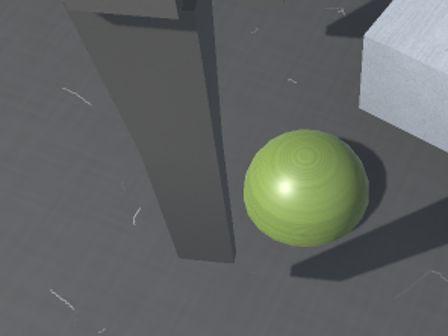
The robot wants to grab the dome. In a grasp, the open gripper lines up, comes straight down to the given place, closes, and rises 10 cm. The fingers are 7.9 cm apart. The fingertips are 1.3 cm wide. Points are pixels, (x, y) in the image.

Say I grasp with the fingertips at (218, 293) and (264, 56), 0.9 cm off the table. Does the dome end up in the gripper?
No.
